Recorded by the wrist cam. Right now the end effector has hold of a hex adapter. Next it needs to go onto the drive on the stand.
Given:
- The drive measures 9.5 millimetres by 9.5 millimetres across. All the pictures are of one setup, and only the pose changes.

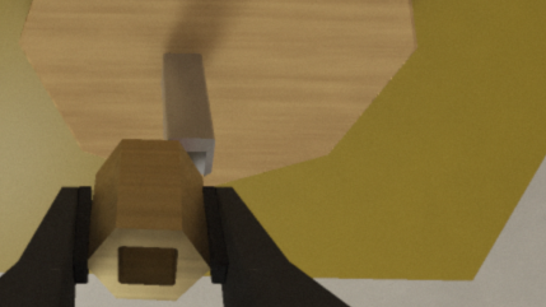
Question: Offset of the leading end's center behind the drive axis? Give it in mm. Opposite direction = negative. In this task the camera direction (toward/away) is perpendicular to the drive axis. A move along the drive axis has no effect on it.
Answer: 0.0
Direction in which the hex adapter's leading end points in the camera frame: [0.05, -0.62, 0.78]

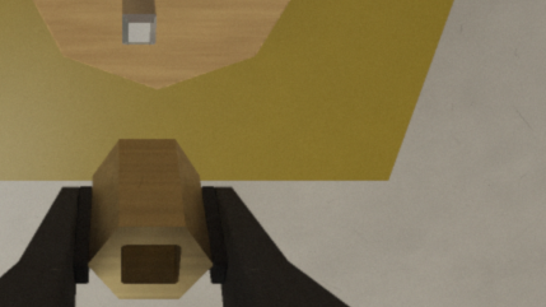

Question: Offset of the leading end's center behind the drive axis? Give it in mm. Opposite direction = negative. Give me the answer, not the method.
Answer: 0.0
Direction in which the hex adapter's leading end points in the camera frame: [0.00, -0.61, 0.79]

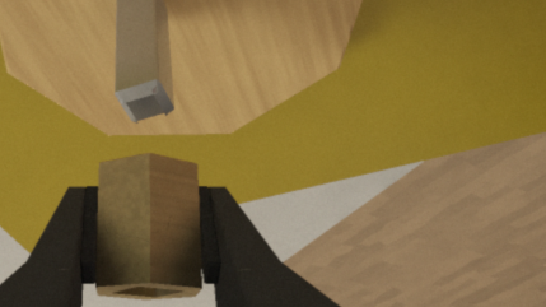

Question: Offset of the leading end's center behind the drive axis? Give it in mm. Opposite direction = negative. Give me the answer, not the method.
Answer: 6.3
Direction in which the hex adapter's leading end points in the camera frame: [0.01, -0.92, 0.39]

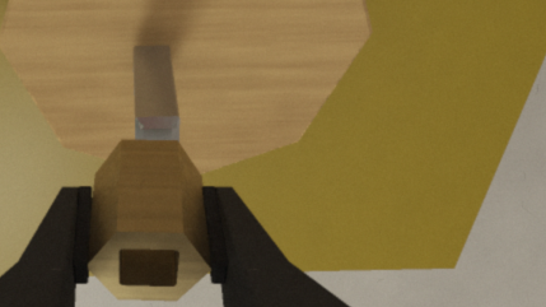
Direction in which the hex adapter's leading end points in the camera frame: [0.03, -0.64, 0.77]

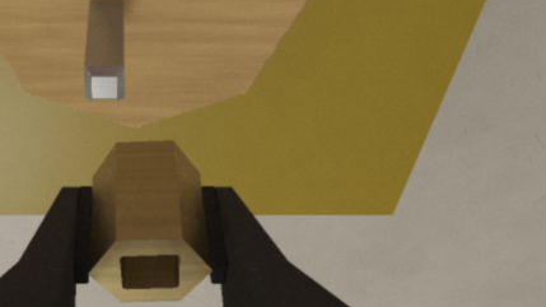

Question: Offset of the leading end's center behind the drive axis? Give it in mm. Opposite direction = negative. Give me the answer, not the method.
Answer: 0.3
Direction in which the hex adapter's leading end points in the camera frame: [0.00, -0.69, 0.73]

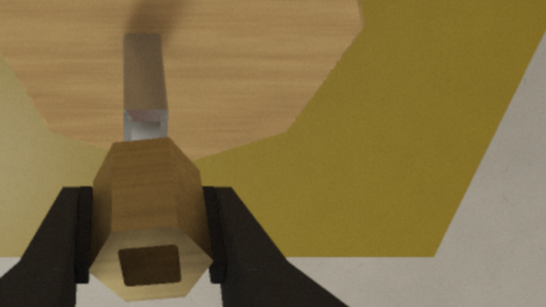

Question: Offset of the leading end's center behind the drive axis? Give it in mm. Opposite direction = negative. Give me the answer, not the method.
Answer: 1.4
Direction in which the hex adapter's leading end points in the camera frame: [0.00, -0.62, 0.78]

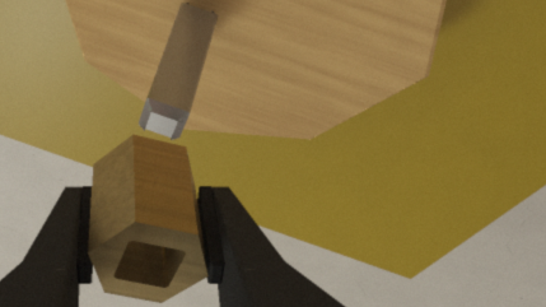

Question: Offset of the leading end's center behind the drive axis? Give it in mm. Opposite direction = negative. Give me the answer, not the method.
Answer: 0.2
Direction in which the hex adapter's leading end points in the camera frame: [0.00, -0.61, 0.79]

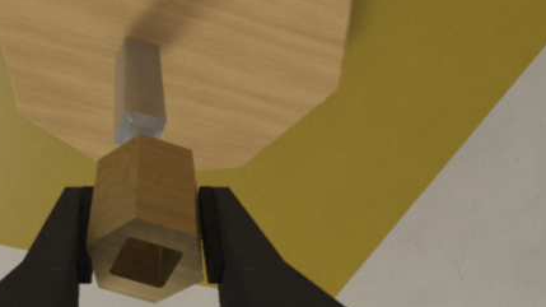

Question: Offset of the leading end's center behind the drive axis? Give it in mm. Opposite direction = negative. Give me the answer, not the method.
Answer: 0.4
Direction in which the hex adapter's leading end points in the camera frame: [0.06, -0.59, 0.80]
